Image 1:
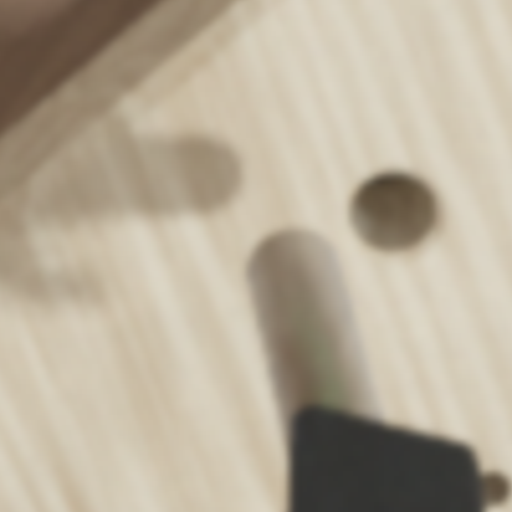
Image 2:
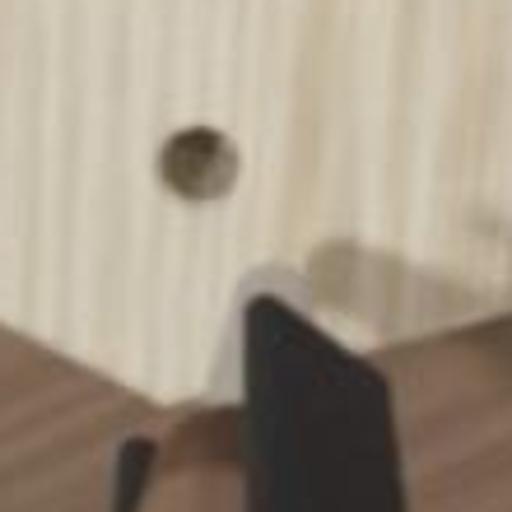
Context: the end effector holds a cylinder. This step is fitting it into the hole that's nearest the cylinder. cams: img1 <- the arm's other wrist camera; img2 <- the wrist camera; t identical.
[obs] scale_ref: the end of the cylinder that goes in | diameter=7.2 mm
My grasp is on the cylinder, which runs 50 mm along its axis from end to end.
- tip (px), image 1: (292, 268)
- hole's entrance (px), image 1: (393, 216)
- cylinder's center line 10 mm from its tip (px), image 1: (311, 342)
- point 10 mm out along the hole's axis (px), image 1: (403, 273)
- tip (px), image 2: (273, 303)
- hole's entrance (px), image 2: (200, 167)
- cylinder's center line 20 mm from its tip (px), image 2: (256, 384)
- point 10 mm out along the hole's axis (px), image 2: (195, 208)
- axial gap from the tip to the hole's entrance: 14.9 mm
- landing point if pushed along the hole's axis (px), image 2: (276, 235)
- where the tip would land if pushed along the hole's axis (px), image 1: (285, 183)

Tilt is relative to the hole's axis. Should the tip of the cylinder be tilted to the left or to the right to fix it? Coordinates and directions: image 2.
The tip should be tilted to the left.

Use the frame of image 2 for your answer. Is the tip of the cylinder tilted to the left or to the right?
The tip is tilted to the right.

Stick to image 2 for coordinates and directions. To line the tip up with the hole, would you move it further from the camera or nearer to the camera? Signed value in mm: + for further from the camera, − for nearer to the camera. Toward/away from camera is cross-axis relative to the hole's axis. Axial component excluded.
-5.8

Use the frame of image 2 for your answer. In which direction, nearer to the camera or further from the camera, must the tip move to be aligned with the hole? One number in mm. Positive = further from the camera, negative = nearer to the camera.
-5.8

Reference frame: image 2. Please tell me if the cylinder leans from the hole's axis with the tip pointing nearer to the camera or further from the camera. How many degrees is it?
6° further

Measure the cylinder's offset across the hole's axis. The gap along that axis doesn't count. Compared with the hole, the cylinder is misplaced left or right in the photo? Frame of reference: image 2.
Right

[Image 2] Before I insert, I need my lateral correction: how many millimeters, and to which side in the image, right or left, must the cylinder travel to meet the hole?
7.3 mm, left

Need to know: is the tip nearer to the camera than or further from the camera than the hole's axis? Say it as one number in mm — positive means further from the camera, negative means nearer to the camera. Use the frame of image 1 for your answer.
-4.2

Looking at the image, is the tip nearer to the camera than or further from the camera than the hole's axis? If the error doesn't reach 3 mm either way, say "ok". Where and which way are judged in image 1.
nearer
